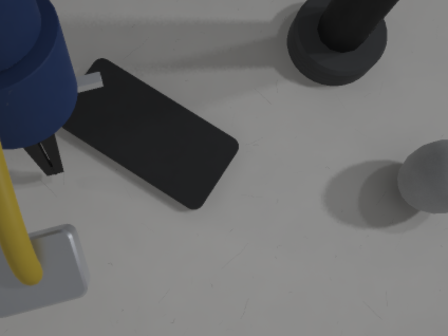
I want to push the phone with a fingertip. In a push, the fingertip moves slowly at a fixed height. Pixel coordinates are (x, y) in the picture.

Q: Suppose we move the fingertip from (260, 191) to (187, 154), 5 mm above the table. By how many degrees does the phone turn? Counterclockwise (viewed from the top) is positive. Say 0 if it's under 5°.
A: 0
